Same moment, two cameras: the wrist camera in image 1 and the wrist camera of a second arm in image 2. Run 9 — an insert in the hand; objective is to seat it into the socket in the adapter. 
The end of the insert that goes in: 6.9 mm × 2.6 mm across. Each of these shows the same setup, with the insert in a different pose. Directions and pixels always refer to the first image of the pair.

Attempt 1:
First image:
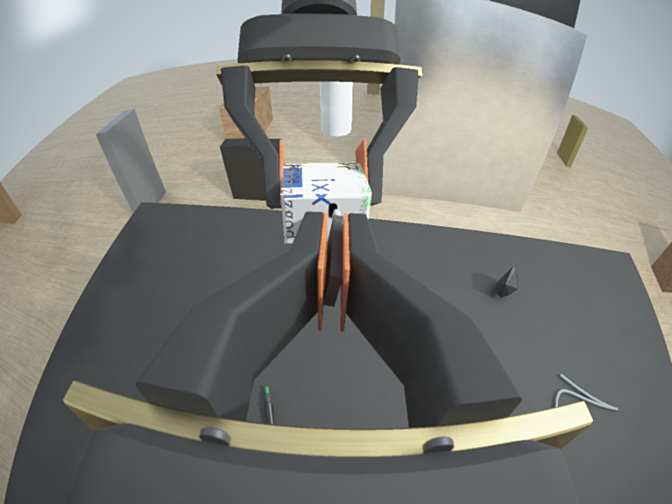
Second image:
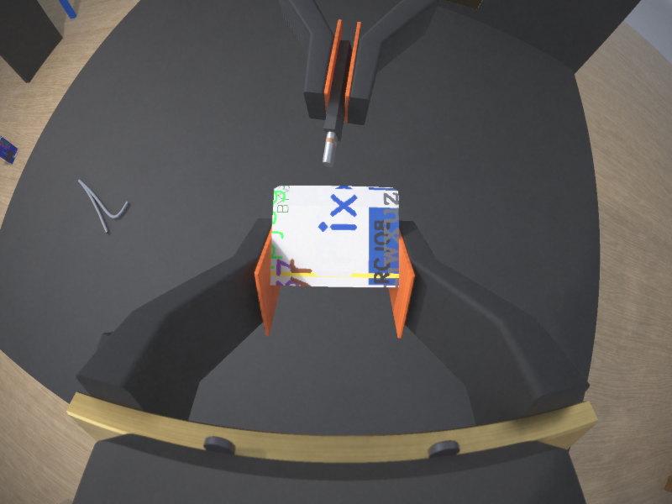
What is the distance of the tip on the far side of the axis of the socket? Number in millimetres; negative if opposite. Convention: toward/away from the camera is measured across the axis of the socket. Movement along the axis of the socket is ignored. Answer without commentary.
-2.7

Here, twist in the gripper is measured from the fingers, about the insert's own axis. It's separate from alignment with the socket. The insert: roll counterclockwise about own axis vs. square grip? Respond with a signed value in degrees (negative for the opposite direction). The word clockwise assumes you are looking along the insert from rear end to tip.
-9.8

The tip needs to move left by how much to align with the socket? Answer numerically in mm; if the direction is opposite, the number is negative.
0.7

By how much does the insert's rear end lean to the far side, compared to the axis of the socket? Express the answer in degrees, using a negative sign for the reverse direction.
-9.1

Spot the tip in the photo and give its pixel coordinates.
(335, 216)

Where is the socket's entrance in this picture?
(332, 211)

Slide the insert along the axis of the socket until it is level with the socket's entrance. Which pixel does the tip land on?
(333, 205)

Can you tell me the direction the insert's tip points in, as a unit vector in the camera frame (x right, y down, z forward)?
[0.02, -0.55, 0.83]

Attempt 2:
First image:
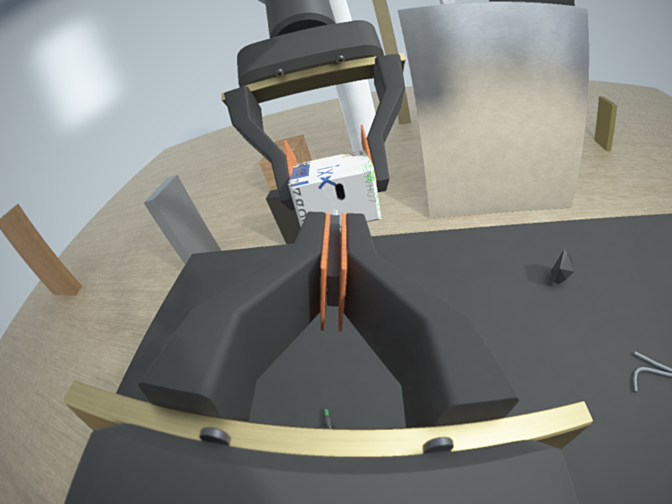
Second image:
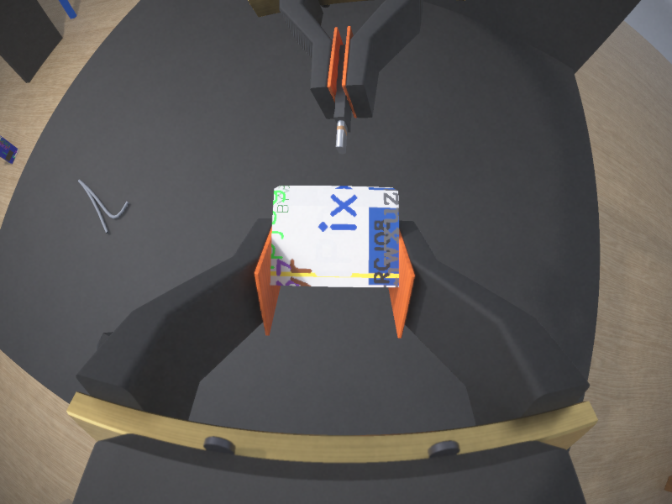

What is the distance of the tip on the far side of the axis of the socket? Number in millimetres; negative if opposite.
3.6

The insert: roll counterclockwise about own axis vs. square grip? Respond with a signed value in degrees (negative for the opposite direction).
0.0

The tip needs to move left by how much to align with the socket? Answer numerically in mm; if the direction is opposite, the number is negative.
-3.6

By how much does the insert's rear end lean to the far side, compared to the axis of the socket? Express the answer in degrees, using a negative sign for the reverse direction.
0.3

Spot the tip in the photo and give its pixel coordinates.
(334, 216)

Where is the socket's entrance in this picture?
(340, 191)

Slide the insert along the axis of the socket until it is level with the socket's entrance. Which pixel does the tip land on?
(332, 200)

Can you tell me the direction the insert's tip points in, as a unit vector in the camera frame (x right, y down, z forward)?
[0.00, -0.55, 0.83]

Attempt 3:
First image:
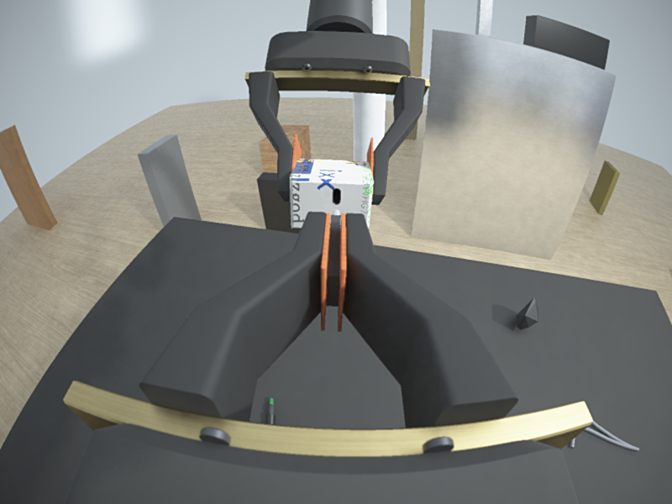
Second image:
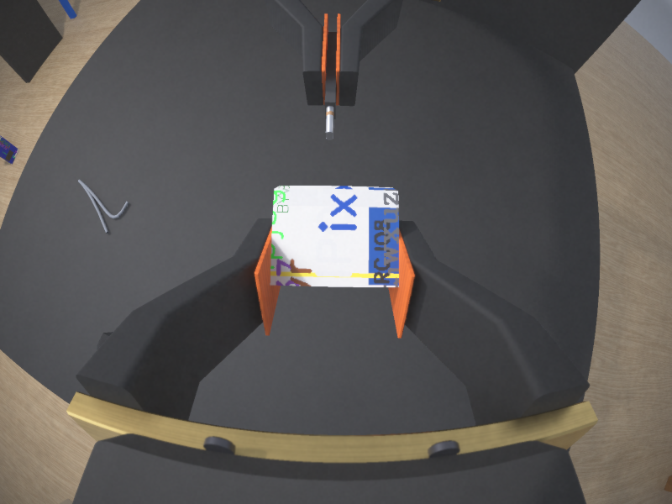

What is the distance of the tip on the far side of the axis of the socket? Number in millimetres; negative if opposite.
0.0

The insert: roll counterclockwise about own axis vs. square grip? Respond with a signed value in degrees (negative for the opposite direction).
0.0

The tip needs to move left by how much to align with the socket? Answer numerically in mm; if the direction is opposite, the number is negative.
0.0

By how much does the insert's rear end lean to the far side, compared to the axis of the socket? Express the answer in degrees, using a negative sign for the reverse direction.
0.0

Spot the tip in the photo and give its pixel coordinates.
(335, 216)

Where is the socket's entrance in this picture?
(336, 196)

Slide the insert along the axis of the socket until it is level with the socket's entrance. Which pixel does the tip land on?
(336, 196)

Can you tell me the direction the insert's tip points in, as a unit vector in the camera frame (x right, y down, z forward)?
[0.02, -0.55, 0.83]
